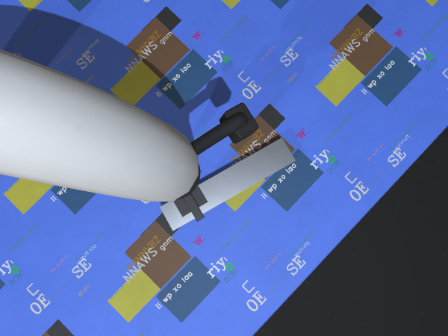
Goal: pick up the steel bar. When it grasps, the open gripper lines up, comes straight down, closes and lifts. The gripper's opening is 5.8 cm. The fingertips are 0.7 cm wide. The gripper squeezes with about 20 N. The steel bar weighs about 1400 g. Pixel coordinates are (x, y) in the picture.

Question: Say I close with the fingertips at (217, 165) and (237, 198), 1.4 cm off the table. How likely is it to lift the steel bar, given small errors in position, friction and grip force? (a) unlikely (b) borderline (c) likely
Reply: b
